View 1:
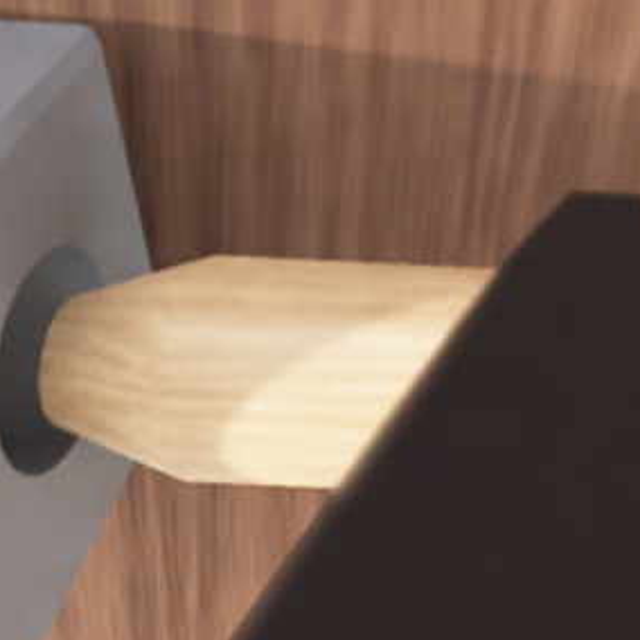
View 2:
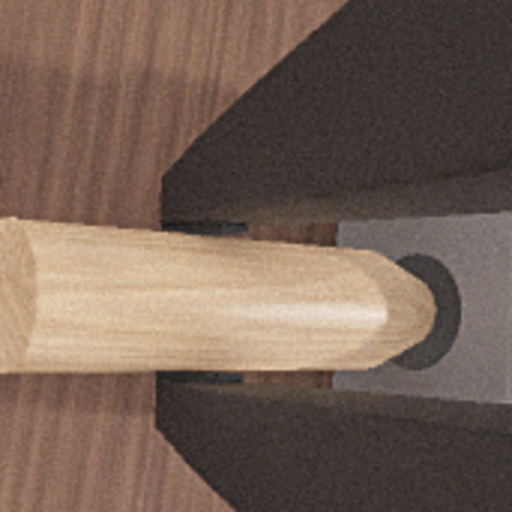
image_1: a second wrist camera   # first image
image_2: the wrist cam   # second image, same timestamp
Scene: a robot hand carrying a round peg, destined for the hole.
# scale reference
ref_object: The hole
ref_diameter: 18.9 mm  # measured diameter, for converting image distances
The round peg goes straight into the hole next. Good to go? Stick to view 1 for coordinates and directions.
Yes. It's lined up and straight, so push it straight in.
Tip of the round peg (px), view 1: (72, 359)
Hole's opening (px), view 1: (55, 357)
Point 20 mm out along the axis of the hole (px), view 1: (298, 369)
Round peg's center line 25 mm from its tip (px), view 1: (375, 373)
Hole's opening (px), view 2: (414, 312)
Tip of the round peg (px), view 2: (409, 311)
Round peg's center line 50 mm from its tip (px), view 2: (152, 301)
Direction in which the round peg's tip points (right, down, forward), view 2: [0.80, 0.01, 0.60]
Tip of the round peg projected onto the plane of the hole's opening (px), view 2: (415, 311)
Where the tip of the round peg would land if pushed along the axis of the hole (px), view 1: (55, 359)
